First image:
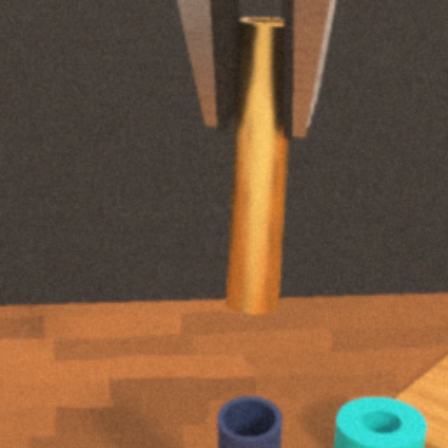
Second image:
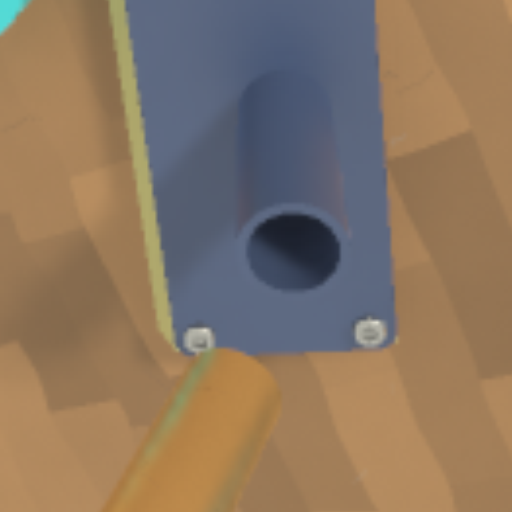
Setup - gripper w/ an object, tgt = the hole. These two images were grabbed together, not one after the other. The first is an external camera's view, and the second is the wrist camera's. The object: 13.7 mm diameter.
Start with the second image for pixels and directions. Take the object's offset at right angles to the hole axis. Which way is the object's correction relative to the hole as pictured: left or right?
Right

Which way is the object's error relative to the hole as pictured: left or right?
Left

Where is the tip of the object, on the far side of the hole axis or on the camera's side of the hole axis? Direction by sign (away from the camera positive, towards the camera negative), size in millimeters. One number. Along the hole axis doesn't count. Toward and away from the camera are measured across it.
1.9

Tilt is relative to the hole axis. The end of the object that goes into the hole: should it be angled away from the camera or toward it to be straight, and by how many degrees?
Away from the camera, 2°

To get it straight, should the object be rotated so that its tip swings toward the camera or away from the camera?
Away from the camera

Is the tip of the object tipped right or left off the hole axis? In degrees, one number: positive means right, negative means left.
18

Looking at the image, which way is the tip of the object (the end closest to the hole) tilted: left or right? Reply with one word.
right
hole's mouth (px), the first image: x=249, y=418
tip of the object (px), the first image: x=252, y=304
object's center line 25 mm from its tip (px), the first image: x=257, y=211
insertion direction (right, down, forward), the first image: [0.00, 0.74, 0.67]
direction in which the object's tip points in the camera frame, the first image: [-0.05, 0.91, 0.40]
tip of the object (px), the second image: x=232, y=390
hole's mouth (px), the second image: x=293, y=252
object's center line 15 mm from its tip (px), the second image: x=193, y=463
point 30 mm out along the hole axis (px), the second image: x=300, y=371
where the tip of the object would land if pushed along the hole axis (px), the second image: x=234, y=263
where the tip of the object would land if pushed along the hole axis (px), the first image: x=251, y=395
